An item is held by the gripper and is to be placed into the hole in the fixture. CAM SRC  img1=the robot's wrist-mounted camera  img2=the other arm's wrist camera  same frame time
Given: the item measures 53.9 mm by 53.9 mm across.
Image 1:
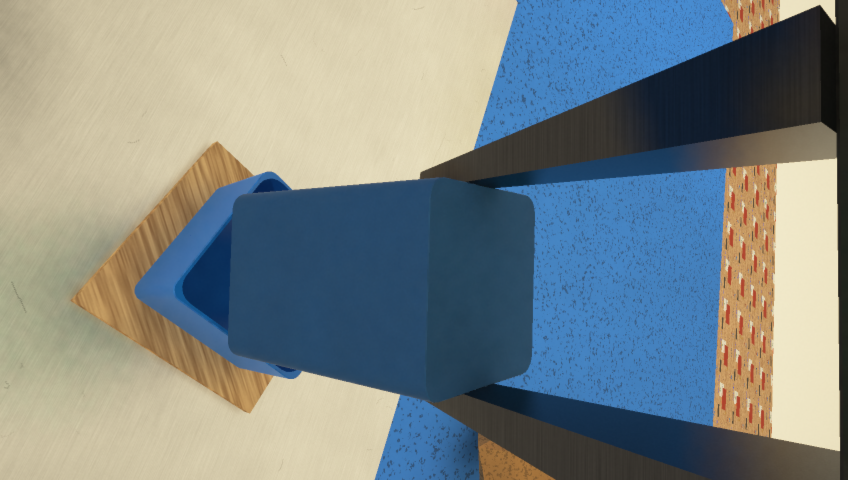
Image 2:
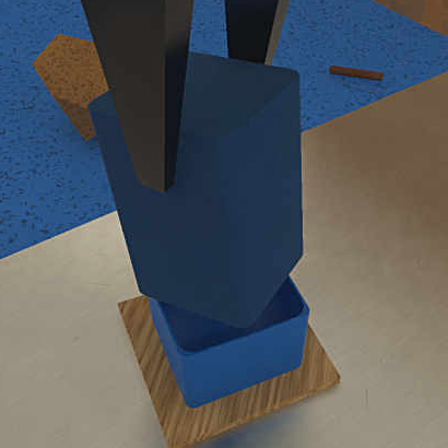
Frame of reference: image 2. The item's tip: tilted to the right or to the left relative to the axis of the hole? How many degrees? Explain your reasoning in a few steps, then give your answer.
Tip at [223, 269]
50 mm back along its center line: [209, 168]
If it were straight, that would be at [220, 179]
The difference has a component of 11.2 px to the left
At about 2.77 px/mm, that's 11.2 / 2.77 = 4.0 mm
Its rear end leans asin(4.0 / 50) = 5° that way, so its tip points to the right
So: 5° right

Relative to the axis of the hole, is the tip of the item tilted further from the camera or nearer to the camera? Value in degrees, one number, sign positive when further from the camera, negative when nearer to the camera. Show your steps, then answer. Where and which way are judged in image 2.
If it were straight, the item would be seen about 41° from end-on
It's seen about 49° from end-on
Its rear end leans 49 - 41 = 8° further from the camera, so its tip points nearer to the camera
So: -8

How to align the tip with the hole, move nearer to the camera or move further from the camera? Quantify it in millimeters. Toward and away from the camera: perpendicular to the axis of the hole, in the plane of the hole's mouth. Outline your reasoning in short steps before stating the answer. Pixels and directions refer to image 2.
Image 2: tip at [223, 269], hole at [223, 285]
Image 1: tip at [296, 273], hole at [282, 275]
Let g be the gap along the axis, d the offset away from image 2's camera, and s the offset to the right in image 2
s ≈ 0.1 mm
In image 2 it looks 6.7 mm out along the axis: 0.63 g + 0.77 d = 6.7
In image 1 it looks -0.3 mm across the axis (down is positive): 0.87 d + 0.5 s = -0.3
Solving: g = 11.1 mm, d = -0.4 mm
So: 0.4 mm further
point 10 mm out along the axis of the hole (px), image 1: [295, 274]
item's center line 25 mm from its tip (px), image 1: [344, 276]
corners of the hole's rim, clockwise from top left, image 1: [269, 171], [364, 262], [294, 378], [173, 291]
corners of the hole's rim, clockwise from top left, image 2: [142, 259], [257, 226], [309, 312], [183, 357]
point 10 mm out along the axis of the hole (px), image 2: [223, 270]
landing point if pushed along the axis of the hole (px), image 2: [224, 285]
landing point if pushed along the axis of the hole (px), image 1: [281, 274]
